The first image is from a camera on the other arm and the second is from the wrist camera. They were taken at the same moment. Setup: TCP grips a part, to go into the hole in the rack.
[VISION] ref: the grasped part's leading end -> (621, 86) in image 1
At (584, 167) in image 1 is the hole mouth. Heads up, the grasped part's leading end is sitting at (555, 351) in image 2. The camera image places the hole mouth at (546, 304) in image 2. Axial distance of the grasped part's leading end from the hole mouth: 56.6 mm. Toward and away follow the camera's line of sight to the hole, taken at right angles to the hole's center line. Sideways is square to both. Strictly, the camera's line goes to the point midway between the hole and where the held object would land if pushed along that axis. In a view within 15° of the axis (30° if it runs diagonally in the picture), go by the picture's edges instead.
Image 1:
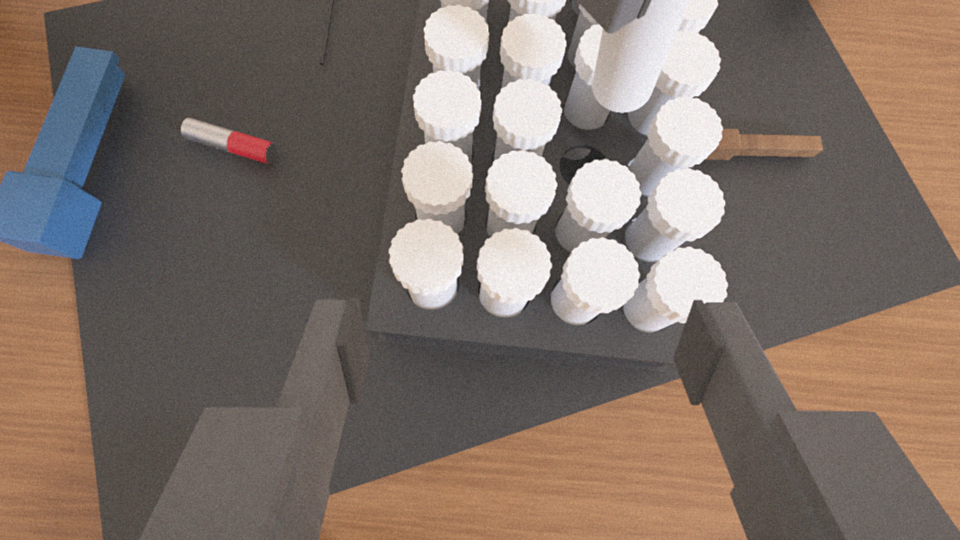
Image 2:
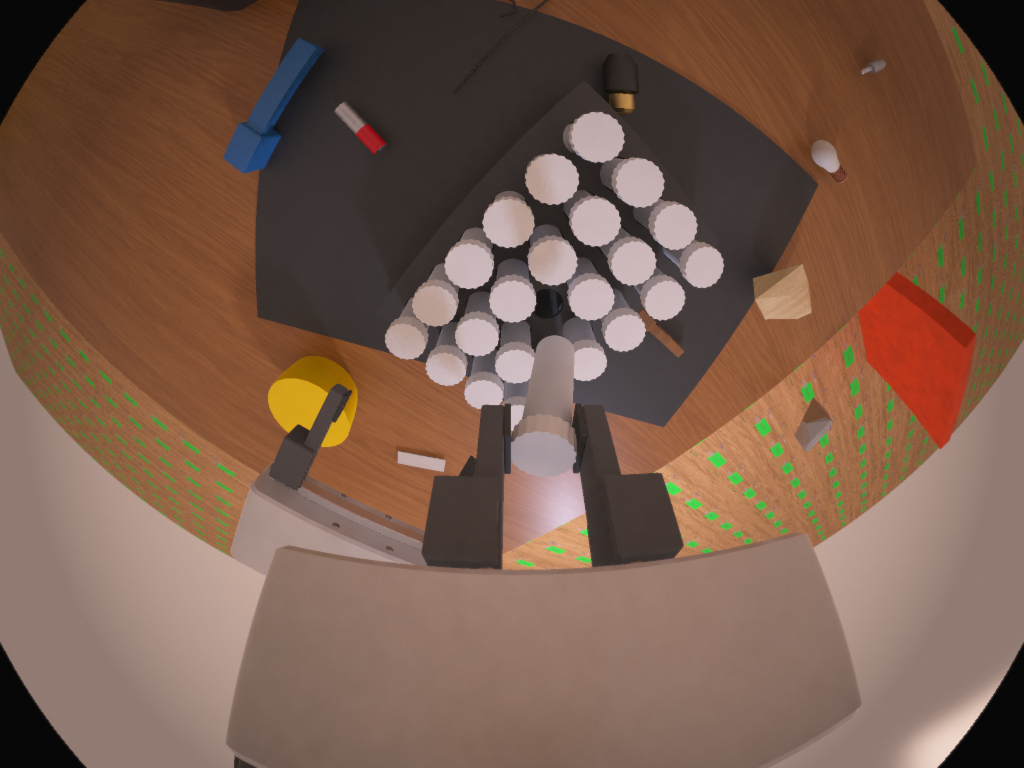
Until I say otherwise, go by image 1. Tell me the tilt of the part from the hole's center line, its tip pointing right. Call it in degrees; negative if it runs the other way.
5
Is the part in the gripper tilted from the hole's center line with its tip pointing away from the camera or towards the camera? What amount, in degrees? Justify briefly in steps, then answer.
If it were straight, the part would be seen about 39° from end-on
It's seen about 32° from end-on
Its back end leans 39 - 32 = 7° towards the camera, so its tip points away from the camera
Final answer: away, 7°
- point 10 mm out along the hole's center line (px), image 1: (589, 156)
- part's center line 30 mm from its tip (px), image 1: (639, 27)
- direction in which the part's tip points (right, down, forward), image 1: [0.10, 0.20, 0.97]
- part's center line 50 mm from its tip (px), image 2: (547, 417)
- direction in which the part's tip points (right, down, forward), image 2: [0.16, -0.60, 0.79]
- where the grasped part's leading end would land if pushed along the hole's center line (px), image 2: (546, 303)
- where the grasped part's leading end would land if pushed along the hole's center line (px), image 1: (583, 166)
